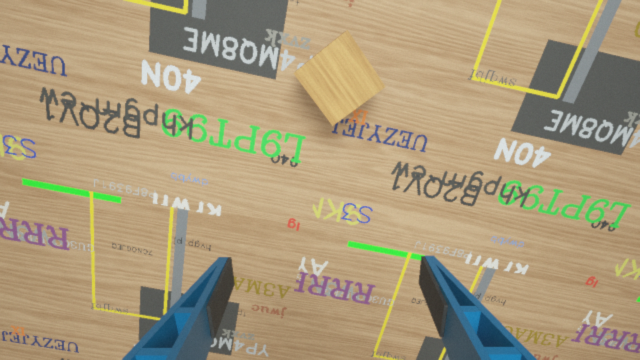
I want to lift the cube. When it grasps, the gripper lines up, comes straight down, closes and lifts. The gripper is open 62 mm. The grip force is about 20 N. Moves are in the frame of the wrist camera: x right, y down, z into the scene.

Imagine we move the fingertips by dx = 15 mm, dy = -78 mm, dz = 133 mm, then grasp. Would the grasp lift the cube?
No

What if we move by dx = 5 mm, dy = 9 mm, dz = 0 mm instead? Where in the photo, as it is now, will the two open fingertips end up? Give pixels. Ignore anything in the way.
(249, 296) and (435, 295)

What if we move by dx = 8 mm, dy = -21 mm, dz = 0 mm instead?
(256, 208) and (442, 206)

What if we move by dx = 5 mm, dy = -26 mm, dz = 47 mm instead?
(267, 188) and (401, 187)
